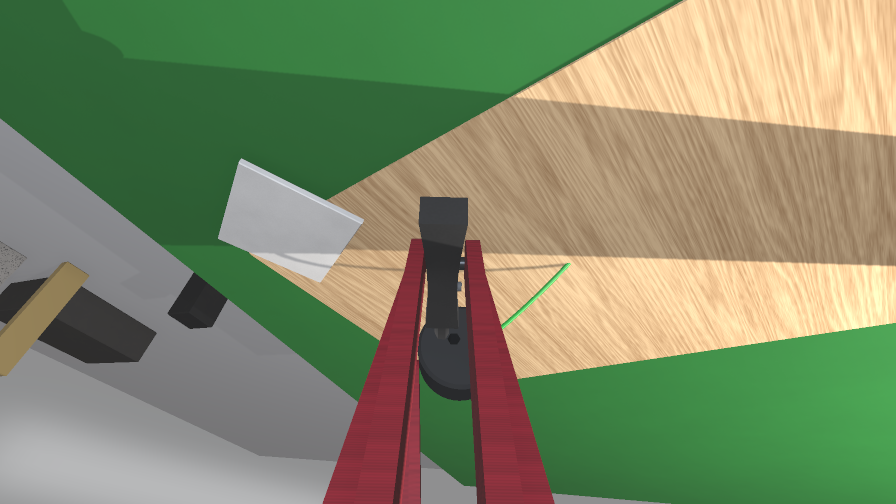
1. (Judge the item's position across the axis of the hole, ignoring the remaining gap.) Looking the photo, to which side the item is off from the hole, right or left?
Left

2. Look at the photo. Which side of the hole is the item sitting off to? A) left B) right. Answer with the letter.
A

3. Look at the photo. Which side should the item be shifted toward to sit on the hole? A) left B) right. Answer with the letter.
B

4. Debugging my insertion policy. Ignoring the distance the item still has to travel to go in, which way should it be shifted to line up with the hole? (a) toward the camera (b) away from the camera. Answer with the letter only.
b

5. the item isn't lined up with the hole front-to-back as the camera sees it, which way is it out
forward, toward the camera

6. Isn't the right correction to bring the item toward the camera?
No
